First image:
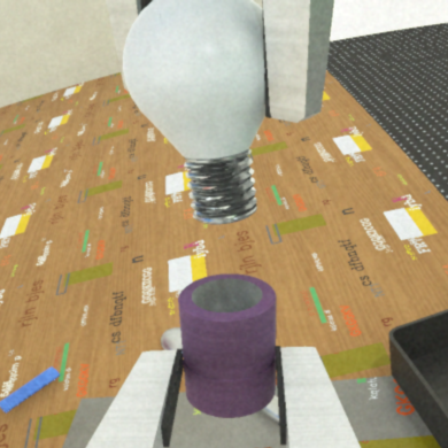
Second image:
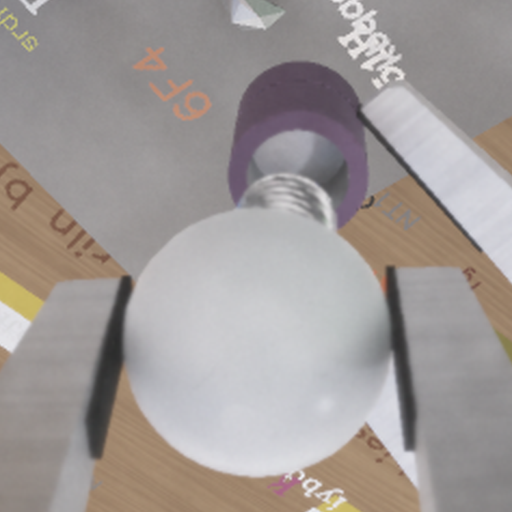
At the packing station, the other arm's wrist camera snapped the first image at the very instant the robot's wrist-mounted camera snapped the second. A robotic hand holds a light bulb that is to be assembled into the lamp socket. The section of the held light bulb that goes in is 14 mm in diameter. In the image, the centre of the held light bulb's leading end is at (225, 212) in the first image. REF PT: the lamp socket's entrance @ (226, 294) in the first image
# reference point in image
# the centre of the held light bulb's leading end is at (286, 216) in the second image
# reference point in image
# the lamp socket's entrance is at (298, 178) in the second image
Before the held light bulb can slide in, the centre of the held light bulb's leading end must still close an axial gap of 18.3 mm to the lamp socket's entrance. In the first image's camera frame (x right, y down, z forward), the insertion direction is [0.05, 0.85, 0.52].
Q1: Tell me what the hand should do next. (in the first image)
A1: Tilt the light bulb's tail end 5 degrees to the right, pivoting on its leading end. Shift the light bulb 2.3 mm toward the viewer. Then guide it straight in.
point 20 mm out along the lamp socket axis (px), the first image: (223, 209)
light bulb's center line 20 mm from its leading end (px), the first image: (212, 120)
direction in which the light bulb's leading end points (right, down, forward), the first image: [0.14, 0.86, 0.49]
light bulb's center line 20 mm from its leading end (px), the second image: (269, 289)
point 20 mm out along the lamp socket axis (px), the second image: (296, 234)
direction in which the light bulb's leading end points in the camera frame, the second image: [0.15, -0.46, 0.88]
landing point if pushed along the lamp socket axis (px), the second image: (289, 166)
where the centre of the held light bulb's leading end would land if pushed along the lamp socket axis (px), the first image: (228, 289)
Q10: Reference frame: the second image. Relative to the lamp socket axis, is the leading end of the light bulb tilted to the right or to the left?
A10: right
